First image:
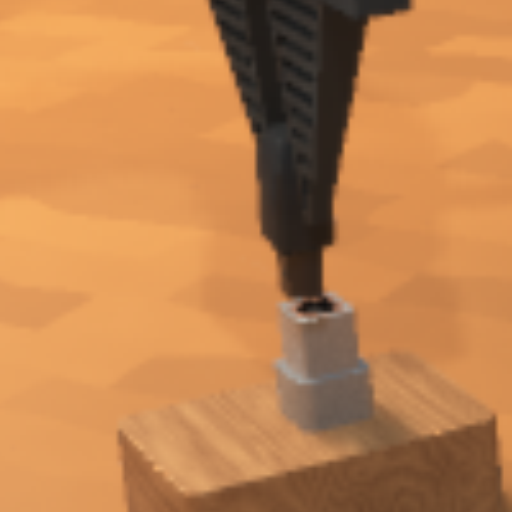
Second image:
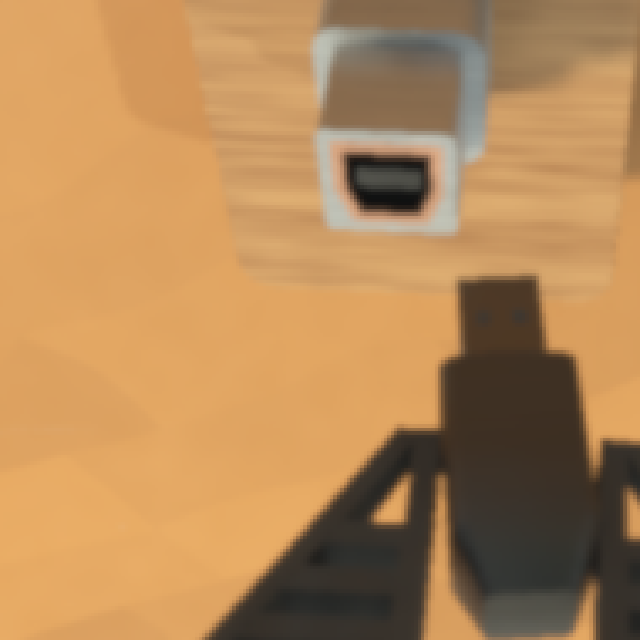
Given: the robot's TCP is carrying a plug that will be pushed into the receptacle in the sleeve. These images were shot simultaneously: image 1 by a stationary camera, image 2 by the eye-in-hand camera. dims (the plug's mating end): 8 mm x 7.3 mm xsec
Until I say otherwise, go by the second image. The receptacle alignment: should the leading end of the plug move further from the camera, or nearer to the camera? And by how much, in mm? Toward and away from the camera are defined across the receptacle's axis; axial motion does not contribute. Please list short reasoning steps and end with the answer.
The second image: leading end at (496, 300), receptacle at (388, 184)
The first image: leading end at (300, 291), receptacle at (315, 307)
Let g be the gap along the axis, d the offset away from the second image's camera, and s the offset to the right in the second image
s ≈ 11.9 mm
In the second image it looks 9.3 mm out along the axis: 0.68 g + 0.73 d - 0.05 s = 9.3
In the first image it looks 3.5 mm out along the axis: 0.94 g - 0.08 d - 0.33 s = 3.5
Solving: g = 8.4 mm, d = 5.7 mm
Answer: nearer, 5.7 mm
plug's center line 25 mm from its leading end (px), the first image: (294, 182)
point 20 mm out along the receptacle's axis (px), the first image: (305, 217)
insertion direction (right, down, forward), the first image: [0.11, 0.96, 0.27]
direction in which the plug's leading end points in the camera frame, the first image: [0.06, 0.92, 0.39]
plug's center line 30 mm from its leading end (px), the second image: (523, 551)
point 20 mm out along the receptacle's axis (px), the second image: (365, 335)
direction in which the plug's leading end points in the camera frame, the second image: [-0.08, -0.82, 0.57]
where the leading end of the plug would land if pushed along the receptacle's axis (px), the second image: (500, 240)
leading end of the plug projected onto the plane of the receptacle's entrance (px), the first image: (304, 330)

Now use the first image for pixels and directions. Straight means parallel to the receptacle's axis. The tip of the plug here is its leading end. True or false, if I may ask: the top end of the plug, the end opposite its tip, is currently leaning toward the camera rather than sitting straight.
True
